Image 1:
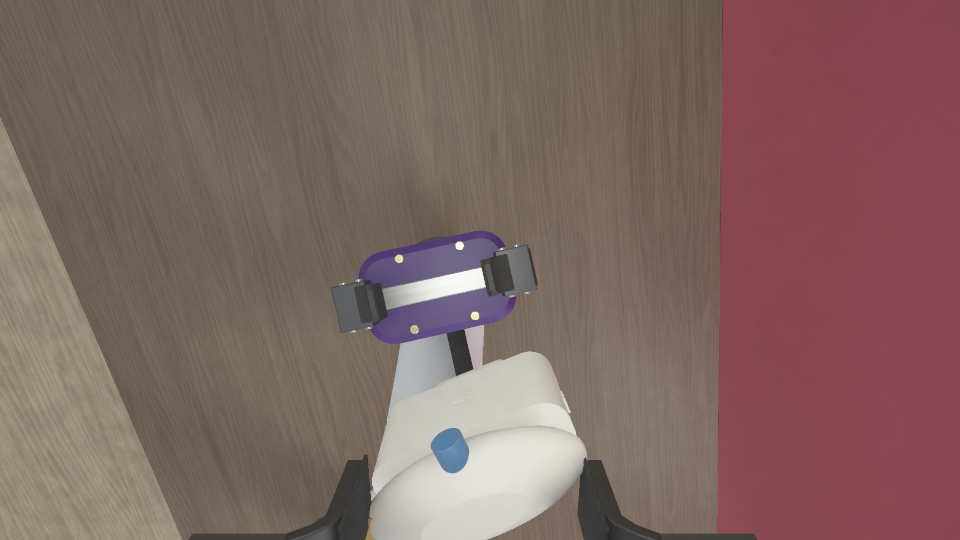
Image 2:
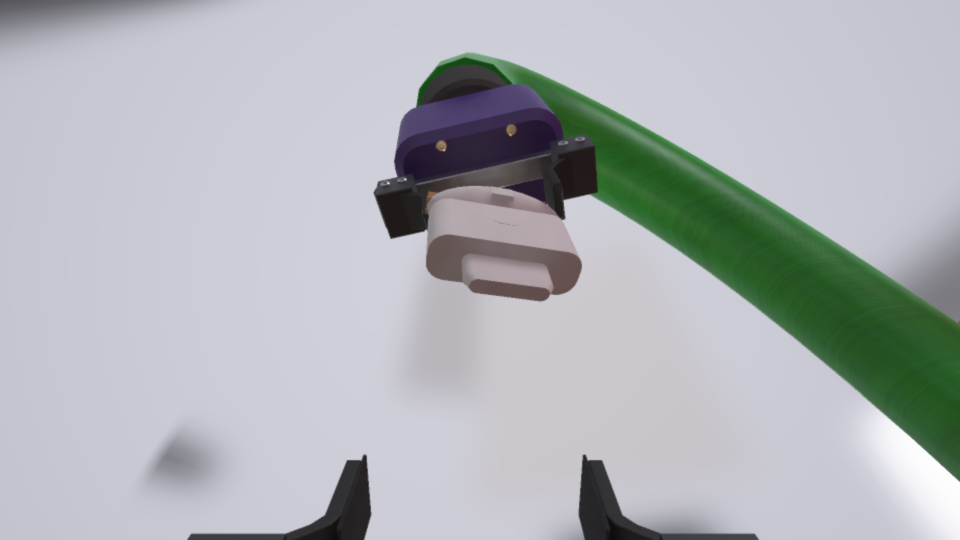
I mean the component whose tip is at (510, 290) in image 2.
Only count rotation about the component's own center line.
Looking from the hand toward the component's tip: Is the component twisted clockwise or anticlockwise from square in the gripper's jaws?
anticlockwise
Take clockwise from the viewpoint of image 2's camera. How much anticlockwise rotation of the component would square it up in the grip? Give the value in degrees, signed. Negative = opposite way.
+23
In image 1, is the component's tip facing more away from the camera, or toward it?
away
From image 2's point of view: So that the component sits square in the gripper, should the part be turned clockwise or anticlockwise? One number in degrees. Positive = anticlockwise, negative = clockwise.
+23
